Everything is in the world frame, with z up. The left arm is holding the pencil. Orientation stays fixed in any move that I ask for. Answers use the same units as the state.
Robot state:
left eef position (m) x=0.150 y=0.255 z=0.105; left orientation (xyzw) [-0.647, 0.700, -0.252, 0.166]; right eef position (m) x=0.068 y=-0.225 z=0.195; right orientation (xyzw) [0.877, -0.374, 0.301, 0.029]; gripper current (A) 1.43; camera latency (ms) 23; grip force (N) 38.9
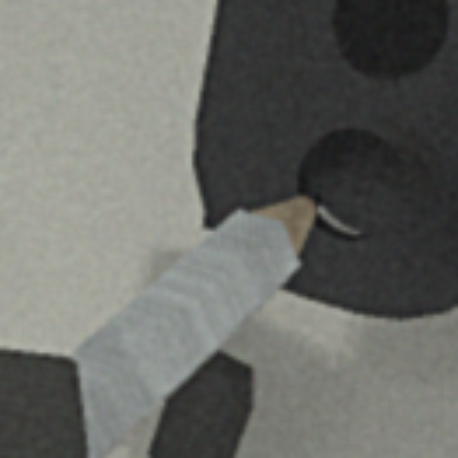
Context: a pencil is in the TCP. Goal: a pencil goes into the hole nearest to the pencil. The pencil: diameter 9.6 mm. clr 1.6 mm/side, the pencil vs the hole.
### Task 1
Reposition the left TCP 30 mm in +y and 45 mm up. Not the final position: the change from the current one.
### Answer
x=0.000 y=0.030 z=0.045
